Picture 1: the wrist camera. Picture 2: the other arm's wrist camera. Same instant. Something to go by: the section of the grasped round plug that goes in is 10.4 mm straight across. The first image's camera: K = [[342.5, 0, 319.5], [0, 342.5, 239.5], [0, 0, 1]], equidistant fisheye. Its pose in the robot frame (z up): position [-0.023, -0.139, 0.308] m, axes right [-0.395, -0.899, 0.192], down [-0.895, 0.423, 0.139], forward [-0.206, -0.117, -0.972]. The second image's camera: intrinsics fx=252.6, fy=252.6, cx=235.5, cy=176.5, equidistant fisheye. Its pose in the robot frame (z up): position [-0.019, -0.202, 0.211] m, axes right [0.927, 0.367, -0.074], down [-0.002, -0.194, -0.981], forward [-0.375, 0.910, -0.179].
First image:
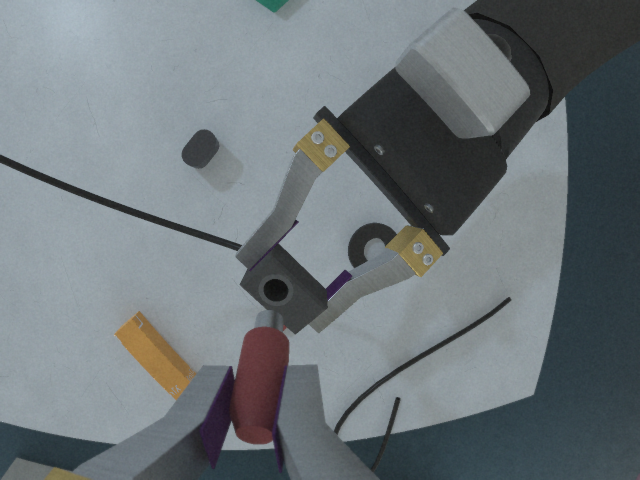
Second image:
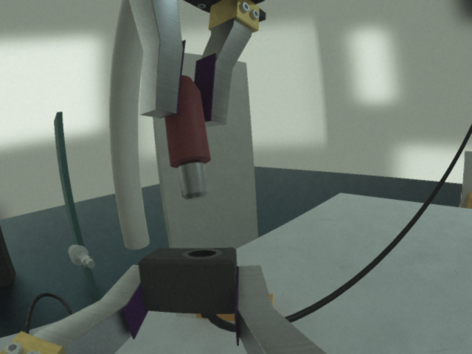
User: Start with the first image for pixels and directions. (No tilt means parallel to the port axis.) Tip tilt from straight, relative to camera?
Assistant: 10° toward the camera.

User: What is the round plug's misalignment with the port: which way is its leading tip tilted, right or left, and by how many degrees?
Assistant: Left, 4 degrees

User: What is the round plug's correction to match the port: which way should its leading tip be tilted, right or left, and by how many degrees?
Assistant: Right, 4 degrees
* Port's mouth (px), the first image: [275, 290]
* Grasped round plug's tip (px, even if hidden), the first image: [270, 318]
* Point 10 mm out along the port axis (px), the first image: [273, 300]
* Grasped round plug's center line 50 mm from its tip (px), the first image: [254, 434]
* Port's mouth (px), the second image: [202, 253]
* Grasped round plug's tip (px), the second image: [196, 198]
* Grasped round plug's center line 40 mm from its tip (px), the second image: [182, 102]
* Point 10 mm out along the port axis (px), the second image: [200, 227]
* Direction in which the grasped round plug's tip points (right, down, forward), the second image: [0.18, 0.97, -0.17]
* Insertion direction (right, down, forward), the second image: [0.05, 1.00, -0.05]
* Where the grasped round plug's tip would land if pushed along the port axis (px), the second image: [199, 252]
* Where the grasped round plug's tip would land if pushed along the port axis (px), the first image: [276, 294]

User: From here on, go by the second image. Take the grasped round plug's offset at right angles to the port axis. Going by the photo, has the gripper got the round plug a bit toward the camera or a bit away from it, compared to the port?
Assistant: A bit away from the camera, 1.5 mm.

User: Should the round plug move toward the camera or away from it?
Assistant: toward
